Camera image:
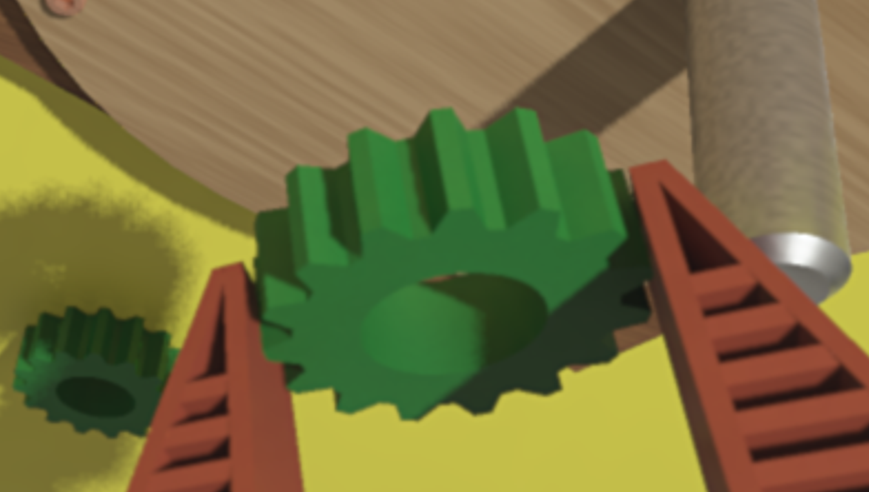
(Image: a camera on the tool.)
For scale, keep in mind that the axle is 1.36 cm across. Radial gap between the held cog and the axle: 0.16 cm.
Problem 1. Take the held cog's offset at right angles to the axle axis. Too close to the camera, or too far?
Too close.
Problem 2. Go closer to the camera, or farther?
Farther.
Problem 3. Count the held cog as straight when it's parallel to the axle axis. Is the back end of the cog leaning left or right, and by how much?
Right, 11°
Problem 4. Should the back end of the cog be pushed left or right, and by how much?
Left, 11°
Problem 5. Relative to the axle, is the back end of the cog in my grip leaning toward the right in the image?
Yes
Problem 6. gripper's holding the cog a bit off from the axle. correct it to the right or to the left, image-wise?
to the right
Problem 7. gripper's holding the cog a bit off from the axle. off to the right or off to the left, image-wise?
to the left
